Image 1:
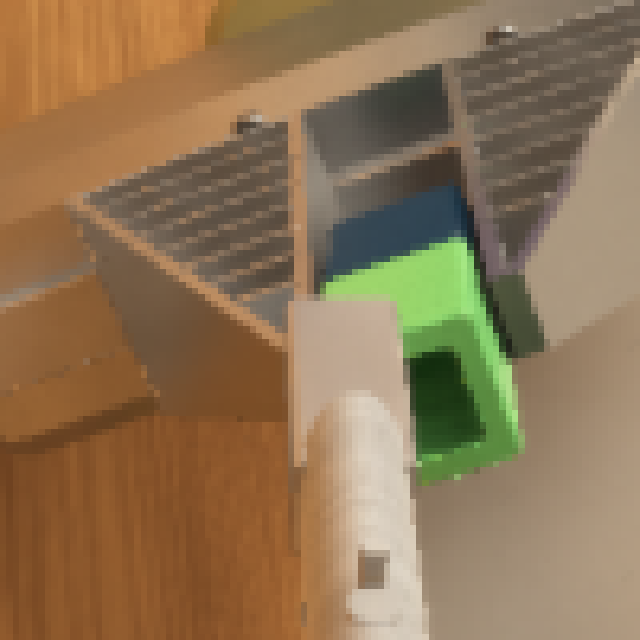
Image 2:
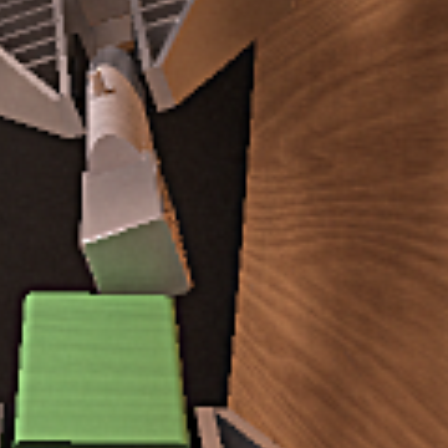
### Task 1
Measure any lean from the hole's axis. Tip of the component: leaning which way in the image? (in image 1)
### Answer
Left
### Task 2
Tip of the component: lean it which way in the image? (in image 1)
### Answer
Right
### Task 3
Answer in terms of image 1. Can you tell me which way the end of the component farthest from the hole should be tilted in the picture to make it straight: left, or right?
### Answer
Left
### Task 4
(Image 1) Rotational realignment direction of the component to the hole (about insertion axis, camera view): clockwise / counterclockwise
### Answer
counterclockwise
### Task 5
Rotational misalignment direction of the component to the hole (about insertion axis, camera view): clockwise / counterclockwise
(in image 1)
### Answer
clockwise
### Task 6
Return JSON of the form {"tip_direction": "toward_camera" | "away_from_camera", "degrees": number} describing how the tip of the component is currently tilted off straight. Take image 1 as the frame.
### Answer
{"tip_direction": "toward_camera", "degrees": 14}
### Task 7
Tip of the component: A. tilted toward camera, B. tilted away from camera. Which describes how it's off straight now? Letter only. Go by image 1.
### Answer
A
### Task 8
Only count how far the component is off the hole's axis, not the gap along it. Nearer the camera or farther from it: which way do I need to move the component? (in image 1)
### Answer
Farther from it.
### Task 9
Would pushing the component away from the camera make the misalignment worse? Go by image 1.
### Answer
No
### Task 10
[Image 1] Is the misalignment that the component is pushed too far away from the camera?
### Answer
No
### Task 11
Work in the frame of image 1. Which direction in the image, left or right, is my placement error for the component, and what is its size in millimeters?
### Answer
Left, 7.2 mm
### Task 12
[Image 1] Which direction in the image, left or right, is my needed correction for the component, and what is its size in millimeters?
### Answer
Right, 7.2 mm
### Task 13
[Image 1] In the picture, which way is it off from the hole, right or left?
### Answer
left
